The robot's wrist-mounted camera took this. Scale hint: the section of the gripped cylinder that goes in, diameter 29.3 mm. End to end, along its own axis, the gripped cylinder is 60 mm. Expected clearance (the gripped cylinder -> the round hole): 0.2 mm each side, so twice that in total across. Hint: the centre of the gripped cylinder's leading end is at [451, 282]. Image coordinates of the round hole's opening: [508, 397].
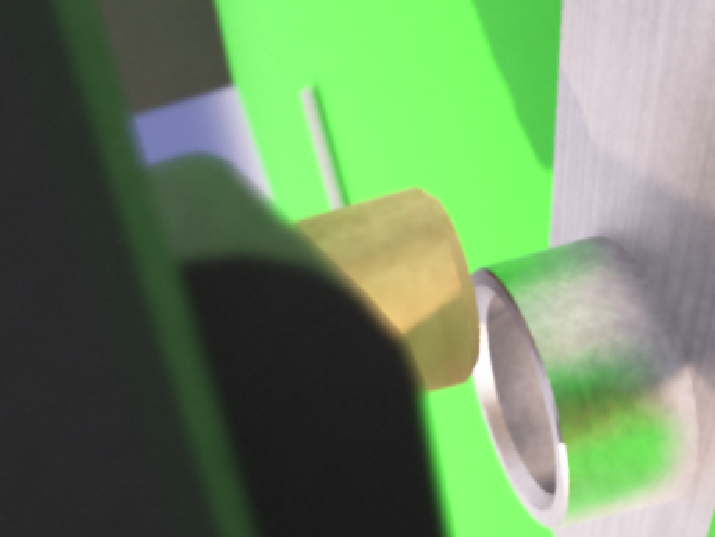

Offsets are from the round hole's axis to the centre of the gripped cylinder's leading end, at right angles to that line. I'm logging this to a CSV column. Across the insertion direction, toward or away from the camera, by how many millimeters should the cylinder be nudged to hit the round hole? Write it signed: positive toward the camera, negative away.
-1.3

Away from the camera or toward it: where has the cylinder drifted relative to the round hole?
Toward it

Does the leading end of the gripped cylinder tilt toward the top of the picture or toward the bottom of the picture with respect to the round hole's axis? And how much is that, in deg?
0°

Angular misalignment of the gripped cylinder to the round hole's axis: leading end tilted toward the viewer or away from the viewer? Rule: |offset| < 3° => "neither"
neither

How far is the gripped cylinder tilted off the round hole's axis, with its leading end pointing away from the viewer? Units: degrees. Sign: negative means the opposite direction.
-1

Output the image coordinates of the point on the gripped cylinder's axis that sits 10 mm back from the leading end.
[382, 300]

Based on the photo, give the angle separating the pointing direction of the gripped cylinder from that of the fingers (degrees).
90°

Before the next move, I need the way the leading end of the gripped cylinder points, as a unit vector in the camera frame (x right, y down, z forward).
[0.96, -0.25, -0.12]

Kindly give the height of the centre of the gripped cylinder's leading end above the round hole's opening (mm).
3.8 mm

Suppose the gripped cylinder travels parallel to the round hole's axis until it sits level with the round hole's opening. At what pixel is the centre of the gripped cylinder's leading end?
[477, 275]
